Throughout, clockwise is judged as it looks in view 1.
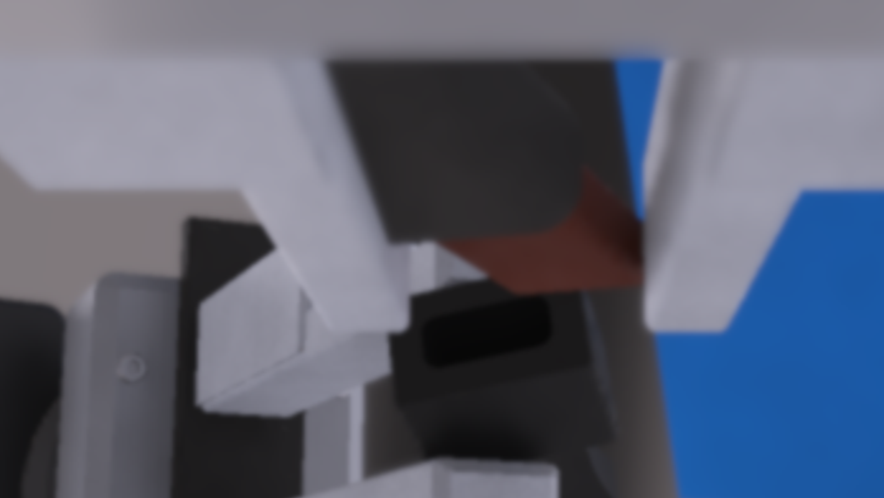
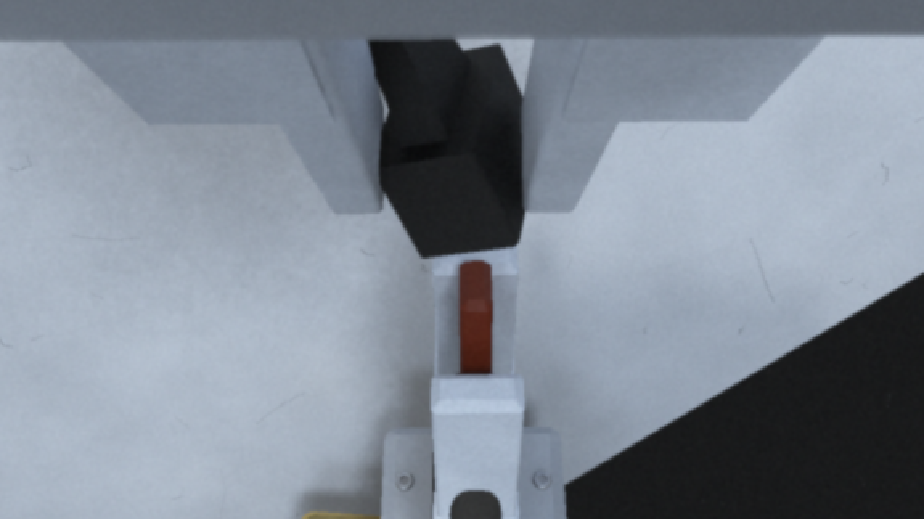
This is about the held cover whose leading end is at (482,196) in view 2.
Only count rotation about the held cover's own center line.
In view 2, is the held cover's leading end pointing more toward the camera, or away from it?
away

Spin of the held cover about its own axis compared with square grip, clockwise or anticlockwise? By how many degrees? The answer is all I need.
12° anticlockwise

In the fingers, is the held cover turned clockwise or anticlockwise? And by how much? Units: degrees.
12° anticlockwise
